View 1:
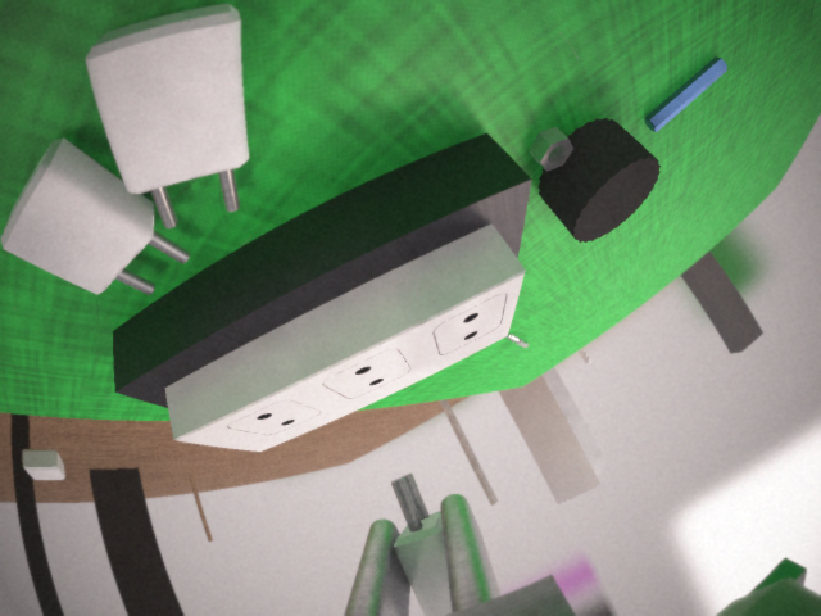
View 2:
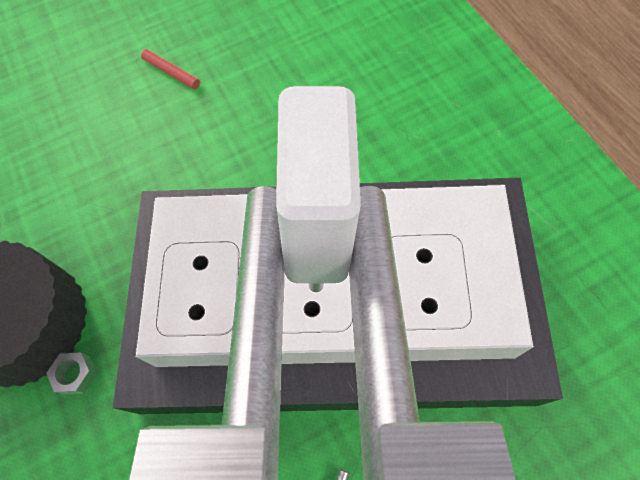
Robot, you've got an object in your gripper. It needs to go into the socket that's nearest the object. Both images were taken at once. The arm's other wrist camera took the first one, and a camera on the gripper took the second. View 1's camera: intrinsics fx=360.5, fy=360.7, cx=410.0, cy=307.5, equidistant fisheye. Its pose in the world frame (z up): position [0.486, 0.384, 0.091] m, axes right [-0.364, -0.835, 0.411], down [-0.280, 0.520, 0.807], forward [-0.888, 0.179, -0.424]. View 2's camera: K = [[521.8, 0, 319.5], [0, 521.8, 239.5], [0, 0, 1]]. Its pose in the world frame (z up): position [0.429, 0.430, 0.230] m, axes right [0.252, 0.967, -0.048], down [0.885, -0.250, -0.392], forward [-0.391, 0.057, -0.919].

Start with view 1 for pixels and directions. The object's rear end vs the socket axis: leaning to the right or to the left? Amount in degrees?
3.2° left
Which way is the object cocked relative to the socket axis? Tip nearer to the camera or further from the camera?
Nearer
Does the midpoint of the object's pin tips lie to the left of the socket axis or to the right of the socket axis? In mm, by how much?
4.1 mm left
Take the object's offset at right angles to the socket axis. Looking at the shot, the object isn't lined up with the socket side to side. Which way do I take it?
Right
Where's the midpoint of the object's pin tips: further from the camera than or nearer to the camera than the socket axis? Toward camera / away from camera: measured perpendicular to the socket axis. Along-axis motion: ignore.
Nearer
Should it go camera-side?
No.
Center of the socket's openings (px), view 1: [370, 376]
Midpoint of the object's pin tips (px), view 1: [401, 476]
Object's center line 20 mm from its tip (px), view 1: [423, 529]
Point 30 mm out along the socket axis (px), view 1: [403, 450]
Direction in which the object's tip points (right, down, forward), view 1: [-0.36, -0.84, 0.40]
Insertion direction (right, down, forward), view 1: [-0.41, -0.81, 0.42]
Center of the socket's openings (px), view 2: [311, 283]
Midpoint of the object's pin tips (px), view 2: [315, 255]
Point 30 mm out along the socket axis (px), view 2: [305, 253]
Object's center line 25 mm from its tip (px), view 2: [316, 215]
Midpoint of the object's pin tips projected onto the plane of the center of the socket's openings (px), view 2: [321, 294]
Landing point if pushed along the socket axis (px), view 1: [358, 378]
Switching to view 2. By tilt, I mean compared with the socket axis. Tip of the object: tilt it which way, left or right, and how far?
3.8° to the right
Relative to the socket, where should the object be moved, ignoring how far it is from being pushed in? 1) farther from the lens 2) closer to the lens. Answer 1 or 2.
1
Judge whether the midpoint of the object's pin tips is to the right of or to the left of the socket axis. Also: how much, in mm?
2.8 mm right
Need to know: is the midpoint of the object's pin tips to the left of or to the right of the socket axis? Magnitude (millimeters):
2.8 mm right
